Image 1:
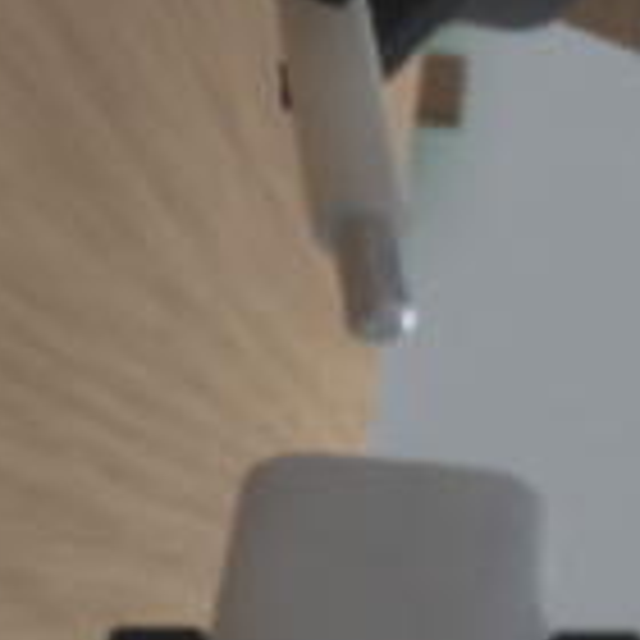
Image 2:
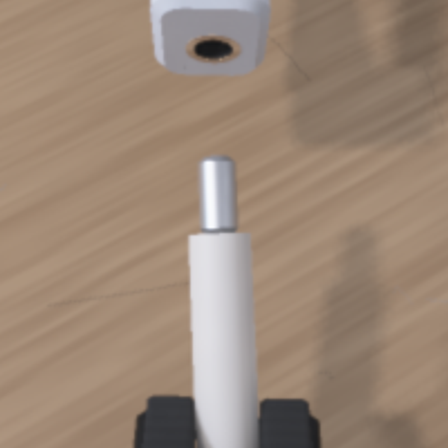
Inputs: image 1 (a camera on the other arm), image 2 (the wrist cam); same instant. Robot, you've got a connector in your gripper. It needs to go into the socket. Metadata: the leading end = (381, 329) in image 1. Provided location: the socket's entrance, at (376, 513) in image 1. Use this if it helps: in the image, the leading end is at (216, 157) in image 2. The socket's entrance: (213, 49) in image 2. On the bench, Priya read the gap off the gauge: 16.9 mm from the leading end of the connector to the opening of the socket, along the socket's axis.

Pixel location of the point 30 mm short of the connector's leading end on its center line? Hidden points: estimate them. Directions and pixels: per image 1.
(333, 73)
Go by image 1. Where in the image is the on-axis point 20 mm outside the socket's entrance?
(404, 309)
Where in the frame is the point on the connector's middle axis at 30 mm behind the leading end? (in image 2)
(225, 373)
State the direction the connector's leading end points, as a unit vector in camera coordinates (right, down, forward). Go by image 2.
[-0.04, -0.99, 0.15]
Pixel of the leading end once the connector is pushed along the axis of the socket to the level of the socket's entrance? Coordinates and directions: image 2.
(218, 54)
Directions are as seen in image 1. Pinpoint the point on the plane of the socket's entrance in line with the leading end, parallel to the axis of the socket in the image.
(355, 503)
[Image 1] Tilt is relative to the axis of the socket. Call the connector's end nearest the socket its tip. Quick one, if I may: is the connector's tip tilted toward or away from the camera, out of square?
Away
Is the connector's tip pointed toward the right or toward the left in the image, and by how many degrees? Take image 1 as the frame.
Toward the right, 15°
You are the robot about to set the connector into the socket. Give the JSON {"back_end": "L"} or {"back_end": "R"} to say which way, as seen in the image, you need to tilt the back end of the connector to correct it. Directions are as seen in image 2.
{"back_end": "L"}
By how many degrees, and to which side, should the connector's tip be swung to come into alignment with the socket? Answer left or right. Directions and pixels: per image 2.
4 degrees, right
